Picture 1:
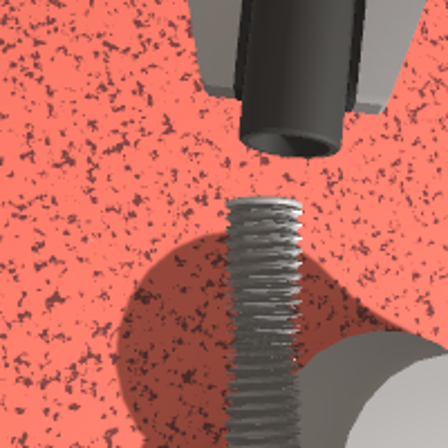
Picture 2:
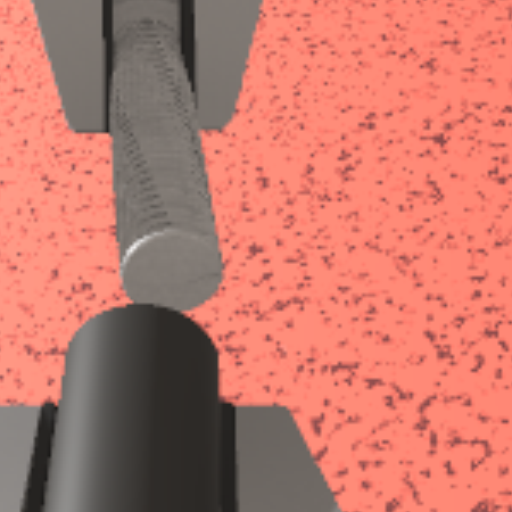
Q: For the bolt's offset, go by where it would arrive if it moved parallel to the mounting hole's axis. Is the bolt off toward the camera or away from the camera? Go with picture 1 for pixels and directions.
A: toward the camera
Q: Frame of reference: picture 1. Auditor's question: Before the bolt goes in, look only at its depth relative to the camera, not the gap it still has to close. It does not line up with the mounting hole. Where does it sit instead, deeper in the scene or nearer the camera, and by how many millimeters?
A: Nearer the camera, 2.9 mm
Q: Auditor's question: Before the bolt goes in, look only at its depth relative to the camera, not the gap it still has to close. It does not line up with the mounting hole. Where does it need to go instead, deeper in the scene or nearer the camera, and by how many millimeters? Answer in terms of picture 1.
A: Deeper in the scene, 2.9 mm
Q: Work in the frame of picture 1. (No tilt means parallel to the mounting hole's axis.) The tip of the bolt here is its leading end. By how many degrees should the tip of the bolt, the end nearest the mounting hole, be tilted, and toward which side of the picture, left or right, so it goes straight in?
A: 6° to the right
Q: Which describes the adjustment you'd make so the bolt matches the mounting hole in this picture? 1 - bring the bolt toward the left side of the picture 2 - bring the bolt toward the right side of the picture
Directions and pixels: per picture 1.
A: 2
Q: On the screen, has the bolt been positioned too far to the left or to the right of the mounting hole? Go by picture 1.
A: It has been positioned too far to the left.
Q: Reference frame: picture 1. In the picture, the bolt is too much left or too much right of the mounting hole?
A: Too much left
